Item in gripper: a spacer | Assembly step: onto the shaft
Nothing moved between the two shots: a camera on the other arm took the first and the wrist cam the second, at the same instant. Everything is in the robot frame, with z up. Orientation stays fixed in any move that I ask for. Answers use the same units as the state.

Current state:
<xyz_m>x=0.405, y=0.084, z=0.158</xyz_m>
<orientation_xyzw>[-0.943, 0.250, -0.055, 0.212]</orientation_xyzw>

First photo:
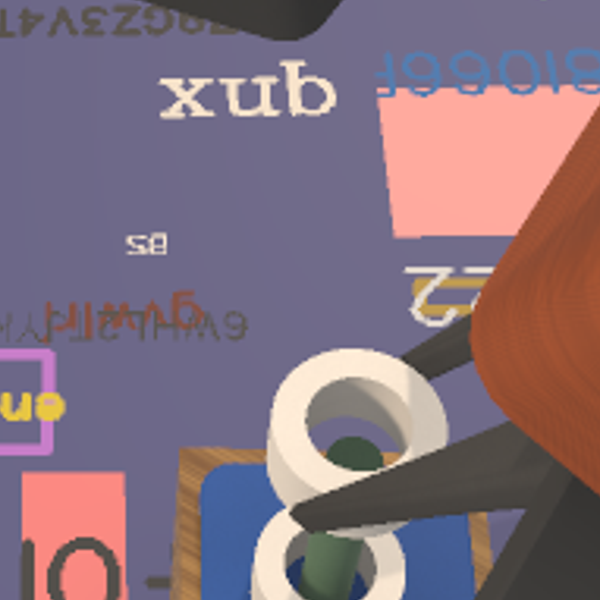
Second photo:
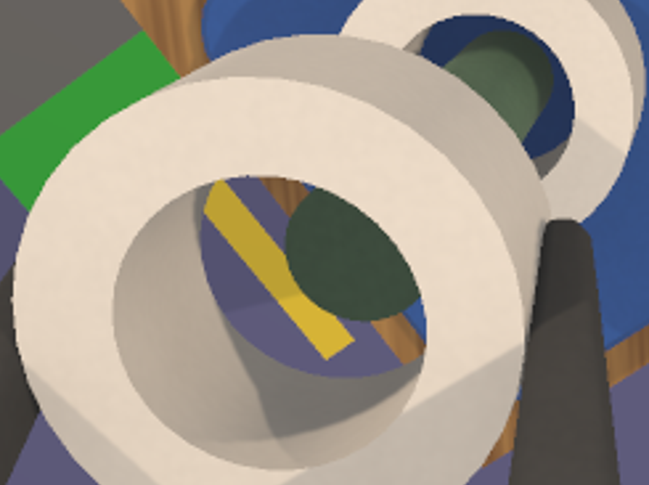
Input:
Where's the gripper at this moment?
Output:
x=0.405, y=0.084, z=0.158

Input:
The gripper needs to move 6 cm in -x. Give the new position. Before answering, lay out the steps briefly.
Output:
Now at x=0.405, y=0.084, z=0.158
Move by x=-0.060, y=0.000, z=0.000
x: 0.405 - 0.060 = 0.345
y: 0.084 + 0.000 = 0.084
z: 0.158 + 0.000 = 0.158
Answer: x=0.345, y=0.084, z=0.158

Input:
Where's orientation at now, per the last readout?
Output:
[-0.943, 0.250, -0.055, 0.212]
